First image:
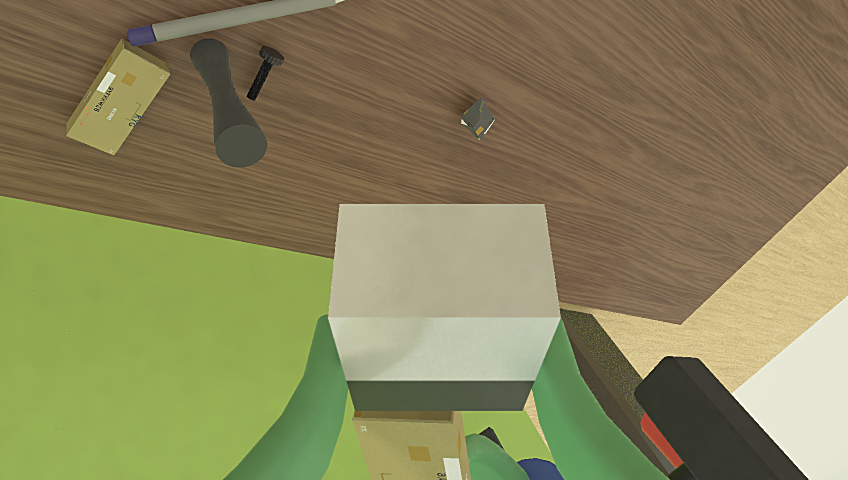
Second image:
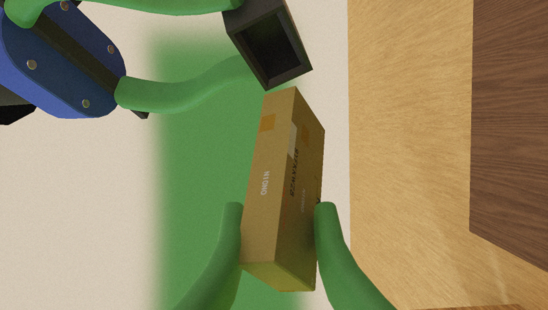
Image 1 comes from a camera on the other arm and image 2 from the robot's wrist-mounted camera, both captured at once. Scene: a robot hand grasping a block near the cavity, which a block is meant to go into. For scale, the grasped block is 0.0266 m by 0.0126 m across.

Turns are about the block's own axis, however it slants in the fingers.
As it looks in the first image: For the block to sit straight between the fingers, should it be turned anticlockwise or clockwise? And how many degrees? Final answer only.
Anticlockwise, 29.1°
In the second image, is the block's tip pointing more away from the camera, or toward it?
Away
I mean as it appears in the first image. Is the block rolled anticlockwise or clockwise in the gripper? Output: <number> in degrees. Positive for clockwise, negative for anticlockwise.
+29.1
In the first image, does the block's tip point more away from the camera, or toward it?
Toward
